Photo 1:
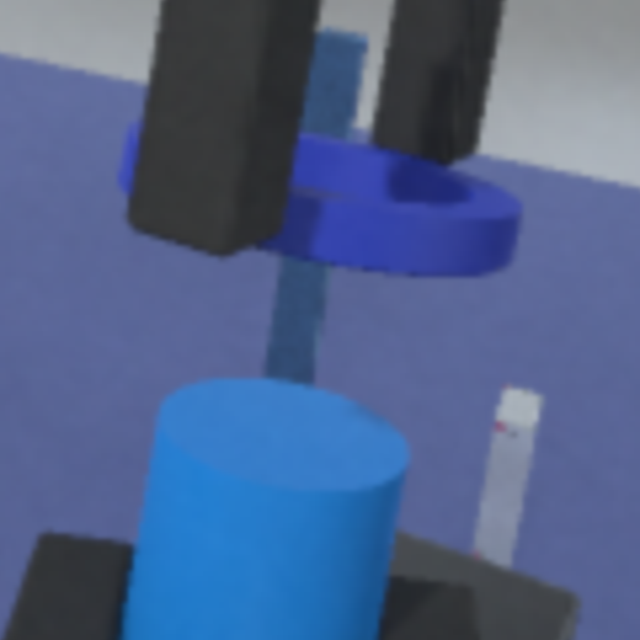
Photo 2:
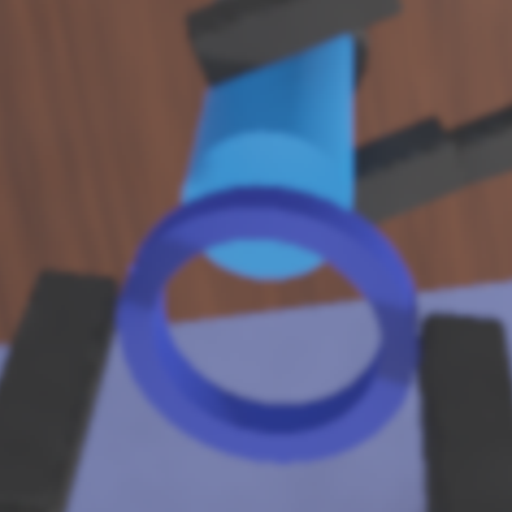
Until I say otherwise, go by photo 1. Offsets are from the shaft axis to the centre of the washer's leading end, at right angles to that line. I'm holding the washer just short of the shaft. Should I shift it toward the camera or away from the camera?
I should shift it away from the camera.
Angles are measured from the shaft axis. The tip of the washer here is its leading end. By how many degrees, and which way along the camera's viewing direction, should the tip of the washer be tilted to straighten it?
4.3° away from the camera
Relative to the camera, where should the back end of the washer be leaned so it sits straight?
Toward the camera
